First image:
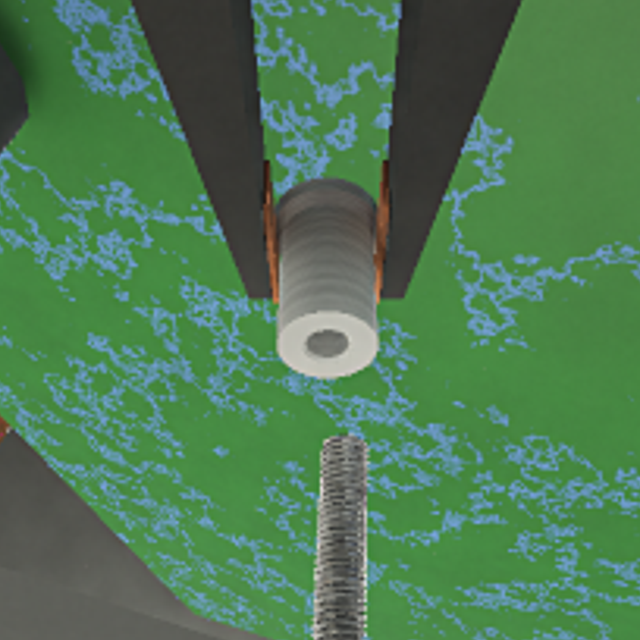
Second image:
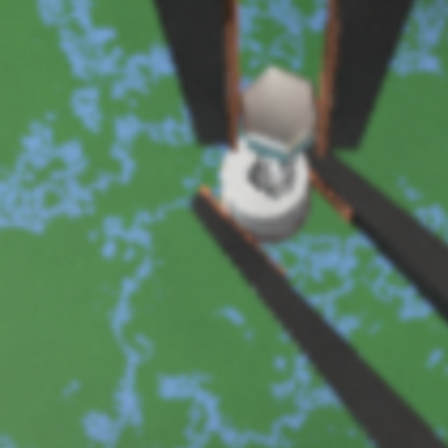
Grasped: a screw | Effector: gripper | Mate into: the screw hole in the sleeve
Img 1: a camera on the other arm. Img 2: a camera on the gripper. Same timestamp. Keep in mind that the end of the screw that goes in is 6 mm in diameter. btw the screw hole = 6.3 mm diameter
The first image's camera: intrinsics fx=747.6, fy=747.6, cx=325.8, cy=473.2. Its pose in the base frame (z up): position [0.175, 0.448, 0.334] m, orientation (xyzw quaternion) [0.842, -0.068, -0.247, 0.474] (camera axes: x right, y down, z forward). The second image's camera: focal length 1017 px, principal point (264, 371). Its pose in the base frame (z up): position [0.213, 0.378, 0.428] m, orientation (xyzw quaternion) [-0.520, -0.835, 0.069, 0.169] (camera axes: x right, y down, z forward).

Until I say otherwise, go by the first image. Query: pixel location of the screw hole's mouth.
(327, 346)
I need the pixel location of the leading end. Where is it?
(345, 445)
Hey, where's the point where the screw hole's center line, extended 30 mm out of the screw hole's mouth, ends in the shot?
(329, 531)
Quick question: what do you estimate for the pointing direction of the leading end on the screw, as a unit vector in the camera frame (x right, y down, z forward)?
[0.04, -0.88, 0.48]
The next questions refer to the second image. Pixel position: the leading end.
(276, 181)
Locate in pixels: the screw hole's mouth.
(264, 174)
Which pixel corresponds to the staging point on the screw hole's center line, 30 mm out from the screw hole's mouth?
(260, 132)
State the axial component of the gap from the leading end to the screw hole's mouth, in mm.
20.7 mm
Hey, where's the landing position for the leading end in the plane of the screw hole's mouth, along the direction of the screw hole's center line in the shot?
(277, 205)
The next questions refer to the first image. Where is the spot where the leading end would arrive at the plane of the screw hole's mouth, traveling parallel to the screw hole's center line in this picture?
(342, 321)
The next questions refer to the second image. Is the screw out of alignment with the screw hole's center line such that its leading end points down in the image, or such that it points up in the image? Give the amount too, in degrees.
down, 3 degrees
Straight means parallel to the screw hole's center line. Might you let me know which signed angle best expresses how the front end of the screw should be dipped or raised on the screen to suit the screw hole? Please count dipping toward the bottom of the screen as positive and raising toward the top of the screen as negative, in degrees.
-3°
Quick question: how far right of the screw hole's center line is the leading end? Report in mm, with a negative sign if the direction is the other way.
2.3
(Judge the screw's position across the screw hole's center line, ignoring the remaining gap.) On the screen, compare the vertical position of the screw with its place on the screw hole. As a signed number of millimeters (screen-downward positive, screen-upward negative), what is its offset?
+5.4 mm
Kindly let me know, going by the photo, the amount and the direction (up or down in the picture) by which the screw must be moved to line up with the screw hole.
Up, 5.4 mm
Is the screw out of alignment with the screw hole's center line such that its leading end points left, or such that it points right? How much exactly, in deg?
left, 1 degree
